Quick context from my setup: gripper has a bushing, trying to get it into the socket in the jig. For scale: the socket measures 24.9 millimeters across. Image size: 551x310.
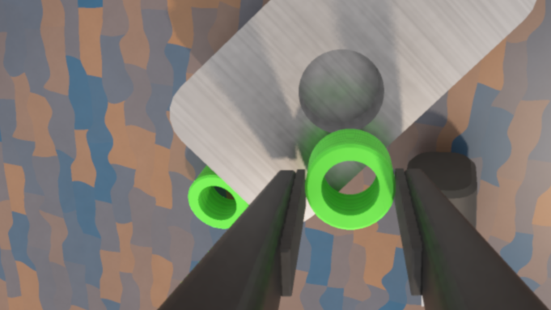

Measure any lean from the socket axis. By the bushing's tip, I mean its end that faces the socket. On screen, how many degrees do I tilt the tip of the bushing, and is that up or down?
3°, down
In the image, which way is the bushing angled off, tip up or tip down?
Tip up
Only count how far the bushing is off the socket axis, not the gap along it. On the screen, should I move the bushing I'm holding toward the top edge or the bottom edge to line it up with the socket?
top
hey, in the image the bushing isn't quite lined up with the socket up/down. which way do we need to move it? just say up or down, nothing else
up
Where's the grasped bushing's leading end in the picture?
[350, 169]
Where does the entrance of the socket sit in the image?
[341, 92]
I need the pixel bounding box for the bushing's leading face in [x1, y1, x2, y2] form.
[308, 129, 391, 207]
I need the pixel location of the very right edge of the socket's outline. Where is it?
[384, 91]
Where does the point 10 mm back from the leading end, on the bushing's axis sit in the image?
[350, 181]
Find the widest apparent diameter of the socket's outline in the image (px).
86
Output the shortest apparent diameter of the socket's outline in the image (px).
84
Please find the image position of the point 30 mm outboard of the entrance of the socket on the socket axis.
[348, 114]
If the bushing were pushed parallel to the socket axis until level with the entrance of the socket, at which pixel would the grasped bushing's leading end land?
[349, 167]
